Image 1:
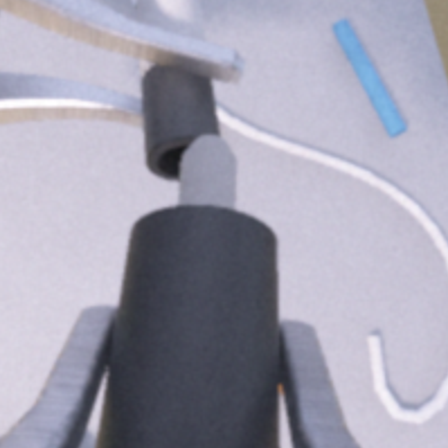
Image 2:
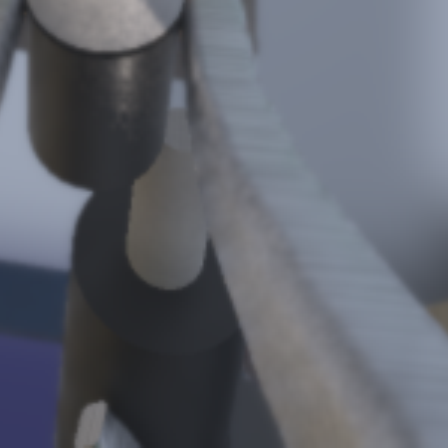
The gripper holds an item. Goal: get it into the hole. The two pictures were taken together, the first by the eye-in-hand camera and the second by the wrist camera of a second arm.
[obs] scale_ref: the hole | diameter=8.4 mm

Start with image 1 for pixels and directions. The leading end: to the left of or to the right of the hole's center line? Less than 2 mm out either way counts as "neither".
Right
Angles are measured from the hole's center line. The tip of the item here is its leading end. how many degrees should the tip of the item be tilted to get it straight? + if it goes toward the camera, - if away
+1.5°
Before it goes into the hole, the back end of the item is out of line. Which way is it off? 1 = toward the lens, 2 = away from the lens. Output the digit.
1
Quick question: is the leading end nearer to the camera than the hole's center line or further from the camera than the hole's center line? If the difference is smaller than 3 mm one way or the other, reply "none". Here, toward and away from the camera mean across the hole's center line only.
Nearer
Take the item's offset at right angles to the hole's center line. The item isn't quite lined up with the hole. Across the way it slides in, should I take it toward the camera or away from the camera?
away
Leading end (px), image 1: (210, 145)
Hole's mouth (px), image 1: (185, 161)
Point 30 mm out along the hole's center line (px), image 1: (207, 369)
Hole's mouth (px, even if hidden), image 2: (96, 122)
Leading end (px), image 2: (182, 128)
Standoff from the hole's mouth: 2 mm
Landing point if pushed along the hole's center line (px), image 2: (185, 110)
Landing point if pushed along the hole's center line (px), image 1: (208, 131)
